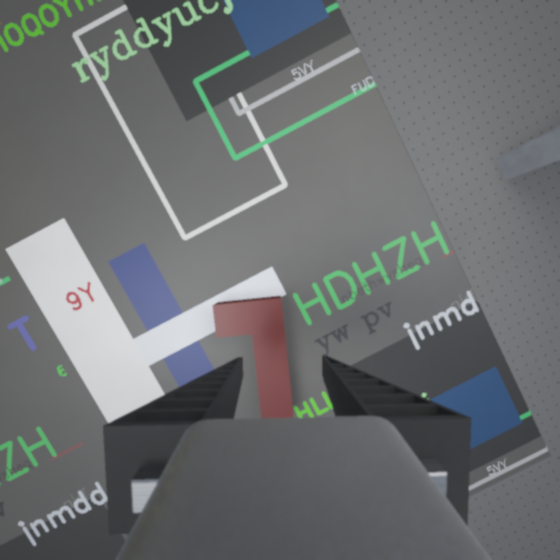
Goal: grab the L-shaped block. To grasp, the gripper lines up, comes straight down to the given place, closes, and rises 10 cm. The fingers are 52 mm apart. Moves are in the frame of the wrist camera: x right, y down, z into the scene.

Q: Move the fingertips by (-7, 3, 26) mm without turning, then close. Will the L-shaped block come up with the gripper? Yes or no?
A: No
